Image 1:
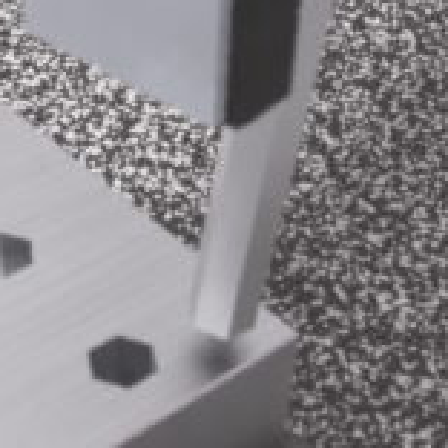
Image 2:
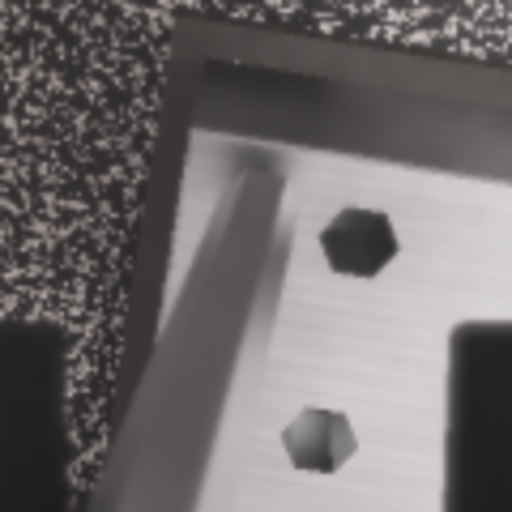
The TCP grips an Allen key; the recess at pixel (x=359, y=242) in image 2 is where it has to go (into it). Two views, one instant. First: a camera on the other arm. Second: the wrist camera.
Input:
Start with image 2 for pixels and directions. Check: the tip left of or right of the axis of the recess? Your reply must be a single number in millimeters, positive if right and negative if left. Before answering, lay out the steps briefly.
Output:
Tip at (260, 203), recess at (359, 242)
Gap along the axis ≈ 3.0 mm
Pushed straight in, it lands at (260, 189)
Its miss has a component of 94.2 px left
Scale that way ≈ 9.58 px/mm
Offset = 94.2 / 9.58 = 9.8 mm
Final answer: -9.8
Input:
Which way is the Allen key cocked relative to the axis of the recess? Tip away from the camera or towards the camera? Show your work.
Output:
Tip at (260, 203)
30 mm back along its center line: (203, 378)
If it were straight, that would be at (254, 397)
The difference has a component of 20.0 px towards the camera
At about 12.69 px/mm, that's 20.0 / 12.69 = 1.6 mm
Its back end leans asin(1.6 / 30) = 3° that way, so its tip points away from the camera
Final answer: Away
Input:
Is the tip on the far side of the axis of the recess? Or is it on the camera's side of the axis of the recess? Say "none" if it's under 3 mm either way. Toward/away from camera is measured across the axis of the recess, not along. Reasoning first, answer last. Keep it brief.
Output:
Image 2: tip at (260, 203), recess at (359, 242)
Image 1: tip at (220, 319), recess at (122, 361)
Let g be the gap along the axis, d the offset away from image 2's camera, and s the offset to the right in image 2
s ≈ -9.8 mm
In image 2 it looks -5.2 mm out along the axis: 0.48 g + 0.87 d + 0.08 s = -5.2
In image 1 it looks 4.8 mm out along the axis: 0.7 g + 0.43 d - 0.57 s = 4.8
Solving: g = 3.0 mm, d = -6.7 mm
Final answer: Camera's side
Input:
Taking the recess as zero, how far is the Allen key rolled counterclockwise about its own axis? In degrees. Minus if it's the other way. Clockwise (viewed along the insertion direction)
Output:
-4
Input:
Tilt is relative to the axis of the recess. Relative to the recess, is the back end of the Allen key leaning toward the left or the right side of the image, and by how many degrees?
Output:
Toward the left side, 7 degrees
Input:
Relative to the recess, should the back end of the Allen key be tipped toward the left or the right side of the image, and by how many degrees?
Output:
Toward the right side, 7 degrees
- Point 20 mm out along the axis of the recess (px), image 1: (122, 223)
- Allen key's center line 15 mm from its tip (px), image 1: (244, 211)
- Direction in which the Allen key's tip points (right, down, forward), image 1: [-0.17, 0.71, 0.69]
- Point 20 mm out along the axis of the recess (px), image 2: (379, 360)
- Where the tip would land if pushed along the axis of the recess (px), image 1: (219, 338)
